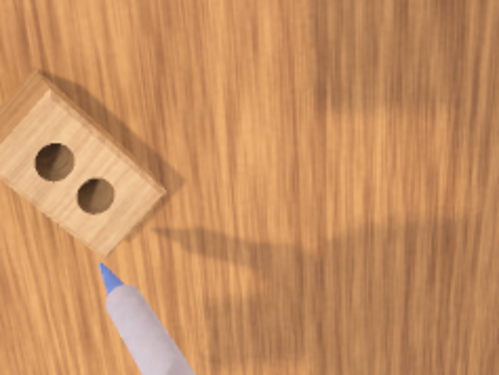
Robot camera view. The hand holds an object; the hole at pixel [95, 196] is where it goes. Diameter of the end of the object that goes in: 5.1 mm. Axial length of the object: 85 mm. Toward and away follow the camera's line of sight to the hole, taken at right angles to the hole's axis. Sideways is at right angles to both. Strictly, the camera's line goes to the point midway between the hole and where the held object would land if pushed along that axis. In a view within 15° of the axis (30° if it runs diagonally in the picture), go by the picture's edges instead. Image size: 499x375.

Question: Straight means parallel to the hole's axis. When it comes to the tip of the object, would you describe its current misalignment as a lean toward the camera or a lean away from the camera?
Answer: Away
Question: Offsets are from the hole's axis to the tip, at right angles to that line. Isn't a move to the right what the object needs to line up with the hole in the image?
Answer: Yes
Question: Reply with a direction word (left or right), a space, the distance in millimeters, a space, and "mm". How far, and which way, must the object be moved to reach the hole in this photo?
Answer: right 7 mm
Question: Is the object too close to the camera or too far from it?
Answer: Too far
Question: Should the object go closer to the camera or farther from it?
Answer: Closer
